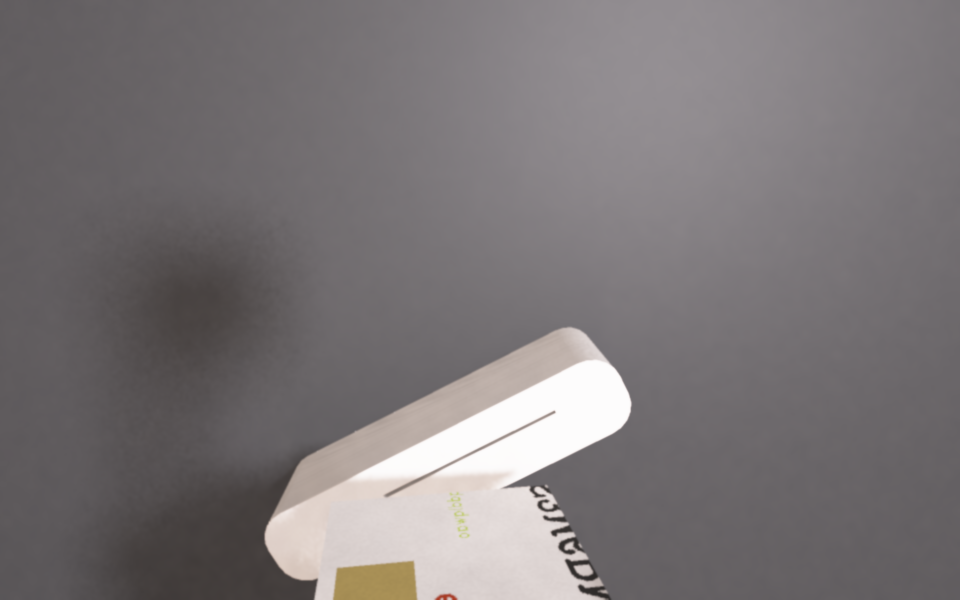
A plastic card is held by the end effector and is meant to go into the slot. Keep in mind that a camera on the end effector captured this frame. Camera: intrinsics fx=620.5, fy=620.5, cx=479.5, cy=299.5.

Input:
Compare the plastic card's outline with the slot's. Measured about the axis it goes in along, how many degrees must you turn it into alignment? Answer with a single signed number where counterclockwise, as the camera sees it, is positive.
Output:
+27 degrees

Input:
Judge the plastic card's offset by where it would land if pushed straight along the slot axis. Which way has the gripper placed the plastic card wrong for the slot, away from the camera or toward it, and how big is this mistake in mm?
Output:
Away from the camera, 1.2 mm.

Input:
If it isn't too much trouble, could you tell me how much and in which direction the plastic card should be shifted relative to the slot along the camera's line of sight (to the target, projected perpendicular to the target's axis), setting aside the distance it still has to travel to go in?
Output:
1.2 mm toward the camera

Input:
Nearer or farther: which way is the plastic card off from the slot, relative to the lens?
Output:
Farther

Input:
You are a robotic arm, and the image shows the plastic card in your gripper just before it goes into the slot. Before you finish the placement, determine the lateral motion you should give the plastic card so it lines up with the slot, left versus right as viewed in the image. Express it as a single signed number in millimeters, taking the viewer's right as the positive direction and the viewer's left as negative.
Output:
+7.6 mm

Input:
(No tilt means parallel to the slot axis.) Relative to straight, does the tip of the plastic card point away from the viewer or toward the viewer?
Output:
away

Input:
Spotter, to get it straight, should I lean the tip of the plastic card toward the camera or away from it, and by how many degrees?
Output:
Toward the camera, 2°

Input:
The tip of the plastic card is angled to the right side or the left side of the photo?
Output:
It is angled to the left side.
